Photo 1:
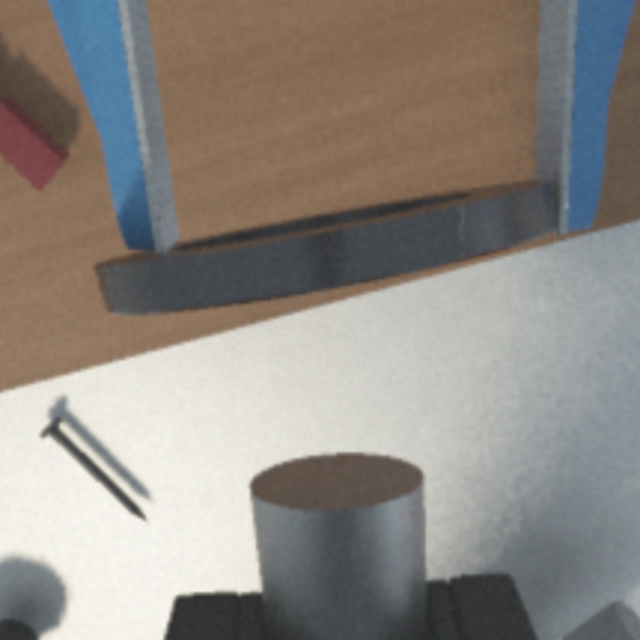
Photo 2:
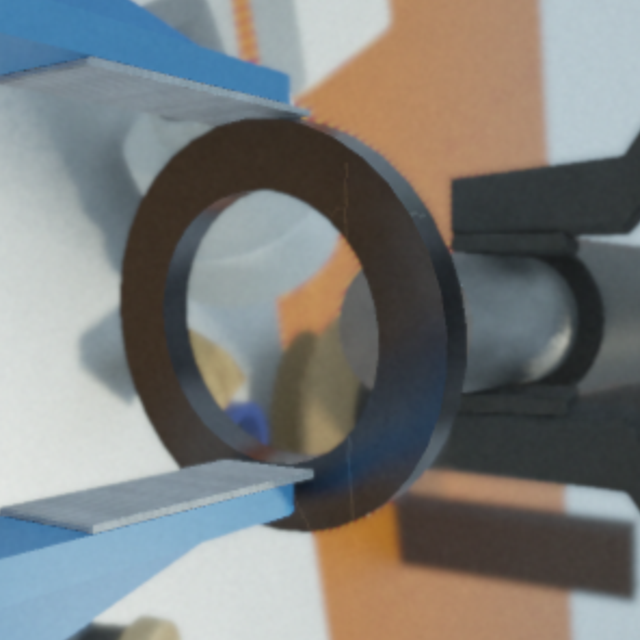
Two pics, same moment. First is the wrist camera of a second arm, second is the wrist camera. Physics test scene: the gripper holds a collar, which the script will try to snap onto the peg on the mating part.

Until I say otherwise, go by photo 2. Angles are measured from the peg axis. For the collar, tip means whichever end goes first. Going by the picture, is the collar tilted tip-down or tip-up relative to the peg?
tip-up

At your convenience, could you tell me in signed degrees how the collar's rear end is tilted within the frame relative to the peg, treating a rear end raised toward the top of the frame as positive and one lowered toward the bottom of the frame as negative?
-7°

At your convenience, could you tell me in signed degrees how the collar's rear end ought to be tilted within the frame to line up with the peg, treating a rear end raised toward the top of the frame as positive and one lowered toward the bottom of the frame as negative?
+7°

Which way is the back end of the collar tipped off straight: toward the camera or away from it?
The back end is tipped away from the camera.

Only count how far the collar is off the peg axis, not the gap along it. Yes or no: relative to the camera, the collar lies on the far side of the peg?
Yes

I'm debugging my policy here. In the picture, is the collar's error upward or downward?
Upward

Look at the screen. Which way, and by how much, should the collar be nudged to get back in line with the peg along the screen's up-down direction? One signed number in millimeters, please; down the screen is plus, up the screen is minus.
+1.1 mm

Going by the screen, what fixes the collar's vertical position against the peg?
Bring it lower
